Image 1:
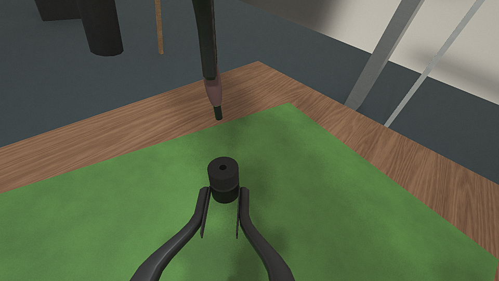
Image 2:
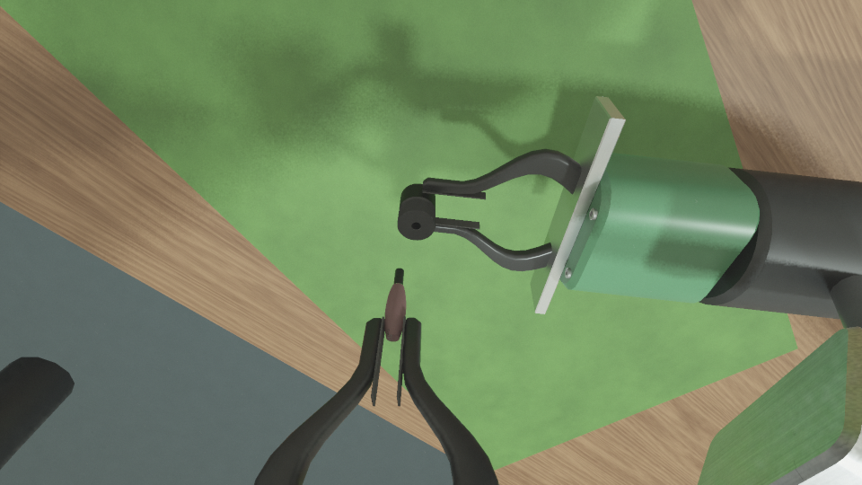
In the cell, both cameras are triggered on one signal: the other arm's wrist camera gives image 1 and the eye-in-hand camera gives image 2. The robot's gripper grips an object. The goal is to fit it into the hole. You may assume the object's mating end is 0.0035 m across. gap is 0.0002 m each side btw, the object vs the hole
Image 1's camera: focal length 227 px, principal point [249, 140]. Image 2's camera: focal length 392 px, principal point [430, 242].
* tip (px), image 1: [219, 118]
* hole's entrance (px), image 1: [222, 167]
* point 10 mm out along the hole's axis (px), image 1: [221, 153]
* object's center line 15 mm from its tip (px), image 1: [214, 90]
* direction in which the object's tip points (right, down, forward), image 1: [0.06, 0.75, 0.65]
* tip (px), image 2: [399, 270]
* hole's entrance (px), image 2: [416, 226]
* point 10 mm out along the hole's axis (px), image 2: [415, 240]
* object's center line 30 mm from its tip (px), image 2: [392, 337]
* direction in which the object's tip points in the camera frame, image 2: [0.02, -0.69, 0.73]
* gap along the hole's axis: 28.8 mm
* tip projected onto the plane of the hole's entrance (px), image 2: [404, 225]
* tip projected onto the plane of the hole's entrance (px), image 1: [223, 160]

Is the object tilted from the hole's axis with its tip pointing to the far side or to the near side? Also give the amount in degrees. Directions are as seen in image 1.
near side, 0.5 deg

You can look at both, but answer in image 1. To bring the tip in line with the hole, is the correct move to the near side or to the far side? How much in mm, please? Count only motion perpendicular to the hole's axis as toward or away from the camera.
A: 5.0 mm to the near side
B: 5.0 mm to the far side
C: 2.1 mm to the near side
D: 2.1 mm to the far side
A

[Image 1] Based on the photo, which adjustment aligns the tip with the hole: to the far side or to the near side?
near side
